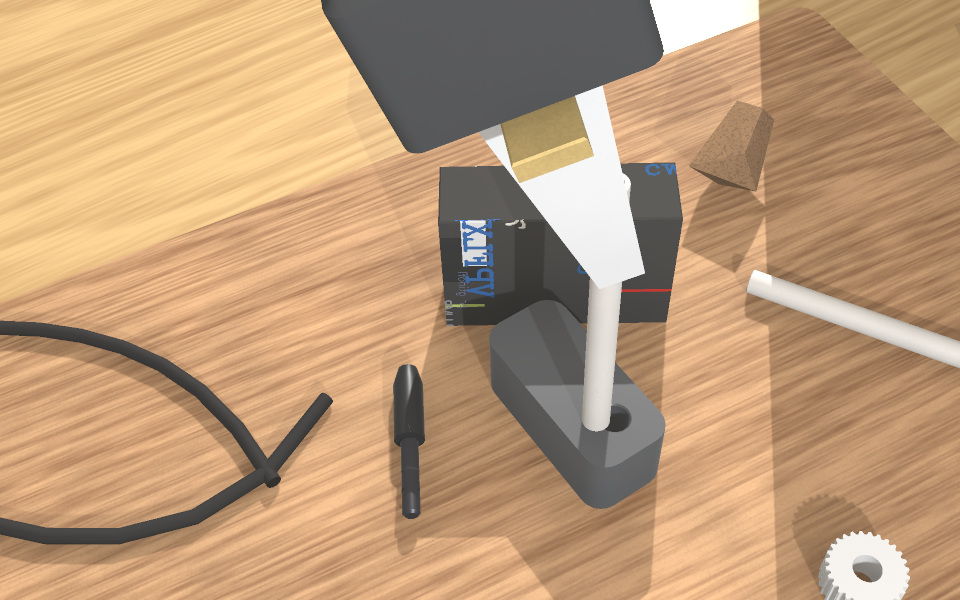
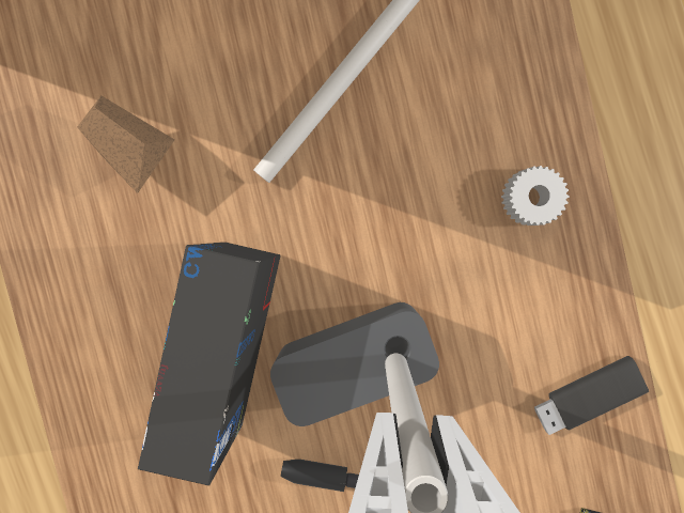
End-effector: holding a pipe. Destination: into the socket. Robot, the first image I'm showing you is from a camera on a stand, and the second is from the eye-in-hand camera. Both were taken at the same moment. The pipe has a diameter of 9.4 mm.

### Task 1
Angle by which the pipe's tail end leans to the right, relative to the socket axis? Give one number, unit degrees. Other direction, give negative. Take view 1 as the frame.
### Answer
-1
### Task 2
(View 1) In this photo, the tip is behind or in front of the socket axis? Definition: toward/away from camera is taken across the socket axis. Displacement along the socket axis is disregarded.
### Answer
In front
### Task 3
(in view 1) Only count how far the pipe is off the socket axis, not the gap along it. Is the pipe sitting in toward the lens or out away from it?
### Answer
in
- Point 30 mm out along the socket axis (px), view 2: (405, 367)
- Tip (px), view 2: (396, 364)
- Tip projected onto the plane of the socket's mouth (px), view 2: (395, 364)
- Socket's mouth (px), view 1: (614, 417)
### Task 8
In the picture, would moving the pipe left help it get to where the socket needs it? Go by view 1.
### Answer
No
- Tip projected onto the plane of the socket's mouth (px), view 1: (595, 420)
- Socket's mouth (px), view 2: (397, 349)
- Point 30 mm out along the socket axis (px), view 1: (620, 367)
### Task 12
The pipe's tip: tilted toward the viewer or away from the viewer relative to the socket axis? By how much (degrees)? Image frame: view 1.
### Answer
Toward, 2 degrees
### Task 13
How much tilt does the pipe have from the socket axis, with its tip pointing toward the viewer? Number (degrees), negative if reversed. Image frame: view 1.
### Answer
2
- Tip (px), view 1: (595, 419)
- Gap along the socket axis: 0 mm
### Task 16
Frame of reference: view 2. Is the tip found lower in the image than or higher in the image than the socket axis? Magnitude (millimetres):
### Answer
Lower, 6 mm
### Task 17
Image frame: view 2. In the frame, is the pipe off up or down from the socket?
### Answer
down
